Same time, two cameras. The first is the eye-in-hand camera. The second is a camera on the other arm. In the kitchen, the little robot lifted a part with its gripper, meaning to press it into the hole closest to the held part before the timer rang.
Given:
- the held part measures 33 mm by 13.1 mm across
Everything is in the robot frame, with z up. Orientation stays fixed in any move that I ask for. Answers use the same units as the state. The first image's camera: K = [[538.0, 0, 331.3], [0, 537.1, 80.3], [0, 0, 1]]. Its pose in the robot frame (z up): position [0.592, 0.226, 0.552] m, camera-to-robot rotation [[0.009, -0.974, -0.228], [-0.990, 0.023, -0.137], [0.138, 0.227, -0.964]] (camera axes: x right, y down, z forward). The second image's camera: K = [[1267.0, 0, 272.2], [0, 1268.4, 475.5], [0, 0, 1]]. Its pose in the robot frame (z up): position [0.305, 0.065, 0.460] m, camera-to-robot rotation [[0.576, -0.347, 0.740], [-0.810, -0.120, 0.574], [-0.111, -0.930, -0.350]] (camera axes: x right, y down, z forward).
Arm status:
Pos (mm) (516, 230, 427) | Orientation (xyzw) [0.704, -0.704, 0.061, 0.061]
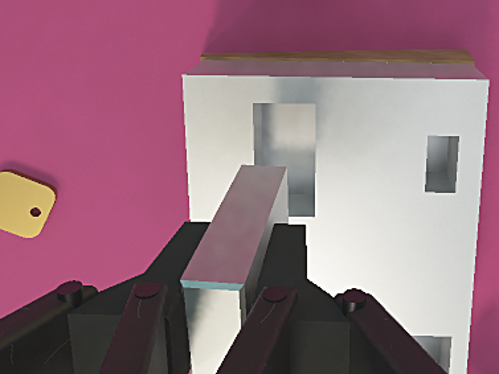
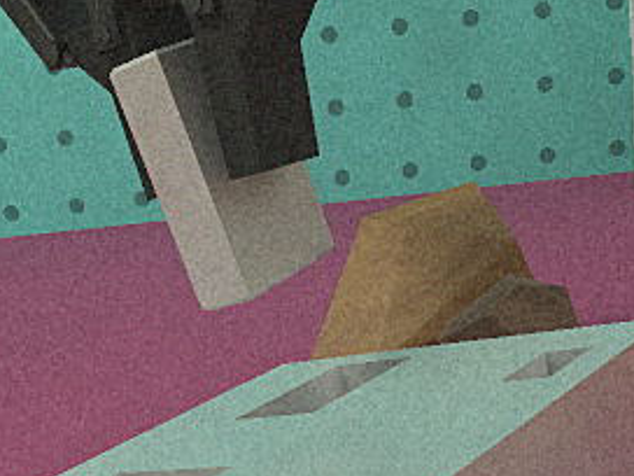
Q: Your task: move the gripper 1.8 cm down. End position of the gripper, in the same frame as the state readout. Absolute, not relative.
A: (516, 230, 409)
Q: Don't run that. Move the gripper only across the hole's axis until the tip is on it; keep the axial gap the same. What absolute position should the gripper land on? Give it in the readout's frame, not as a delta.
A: (522, 228, 427)
